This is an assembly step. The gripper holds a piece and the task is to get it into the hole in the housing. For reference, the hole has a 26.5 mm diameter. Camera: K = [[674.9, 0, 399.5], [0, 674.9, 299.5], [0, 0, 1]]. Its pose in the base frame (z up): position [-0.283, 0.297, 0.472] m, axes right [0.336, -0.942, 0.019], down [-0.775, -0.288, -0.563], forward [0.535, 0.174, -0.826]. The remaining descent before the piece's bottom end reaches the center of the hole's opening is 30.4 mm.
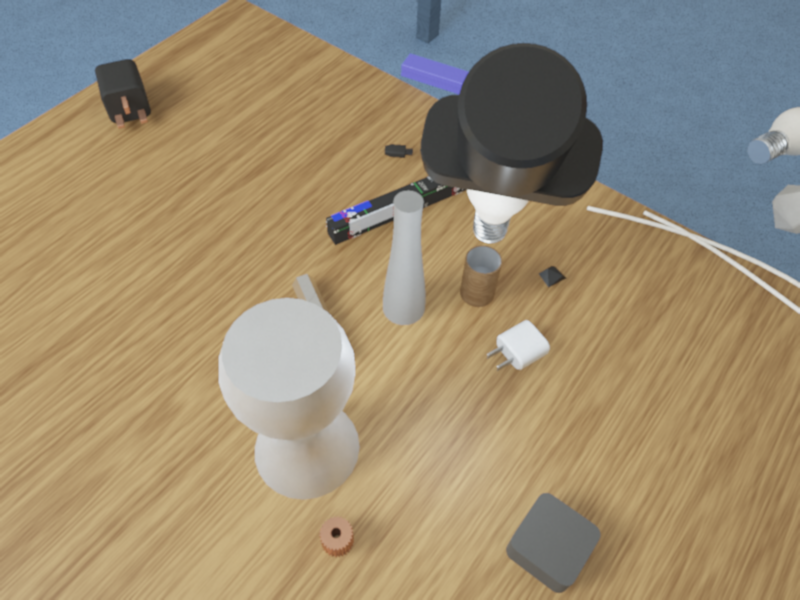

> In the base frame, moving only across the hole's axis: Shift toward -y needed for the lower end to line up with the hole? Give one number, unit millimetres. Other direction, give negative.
0.7
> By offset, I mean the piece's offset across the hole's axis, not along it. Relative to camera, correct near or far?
Near
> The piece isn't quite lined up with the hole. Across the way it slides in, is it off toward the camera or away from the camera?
away
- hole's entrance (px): (483, 259)
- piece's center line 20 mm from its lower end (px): (493, 214)
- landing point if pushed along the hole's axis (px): (484, 254)
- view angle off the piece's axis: 35.6°
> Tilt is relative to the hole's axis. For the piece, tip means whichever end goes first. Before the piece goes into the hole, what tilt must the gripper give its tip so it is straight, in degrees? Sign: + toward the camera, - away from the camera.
+5.4°
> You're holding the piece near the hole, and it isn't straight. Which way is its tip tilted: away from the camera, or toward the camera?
away
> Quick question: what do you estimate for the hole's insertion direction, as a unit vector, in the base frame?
[0.00, 0.00, -1.00]
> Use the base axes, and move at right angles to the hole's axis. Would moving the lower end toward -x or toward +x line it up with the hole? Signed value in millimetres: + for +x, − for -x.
-5.0
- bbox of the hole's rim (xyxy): [467, 246, 500, 273]
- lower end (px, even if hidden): (489, 229)
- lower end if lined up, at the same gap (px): (488, 234)
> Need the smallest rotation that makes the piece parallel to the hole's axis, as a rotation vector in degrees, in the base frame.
[-1, 5, 0]
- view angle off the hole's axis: 38.5°
